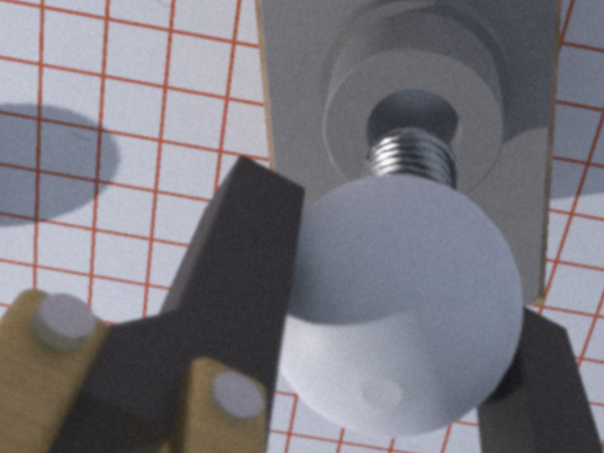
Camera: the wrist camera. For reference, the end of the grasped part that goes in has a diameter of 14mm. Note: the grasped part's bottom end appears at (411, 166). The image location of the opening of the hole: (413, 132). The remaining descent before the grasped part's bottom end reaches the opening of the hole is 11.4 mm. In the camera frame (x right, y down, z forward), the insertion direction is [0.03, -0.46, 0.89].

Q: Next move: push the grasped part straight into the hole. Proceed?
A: Not yet. Swing the grasped part's tail end 3° to the right, pivoting on its leading end. Then guide it straight in.

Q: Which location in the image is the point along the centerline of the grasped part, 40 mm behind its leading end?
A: (387, 348)

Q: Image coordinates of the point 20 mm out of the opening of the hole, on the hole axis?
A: (412, 199)

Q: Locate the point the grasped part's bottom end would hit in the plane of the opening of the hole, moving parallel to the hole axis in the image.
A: (412, 130)

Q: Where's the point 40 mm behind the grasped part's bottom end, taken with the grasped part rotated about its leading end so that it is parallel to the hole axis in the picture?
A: (406, 344)
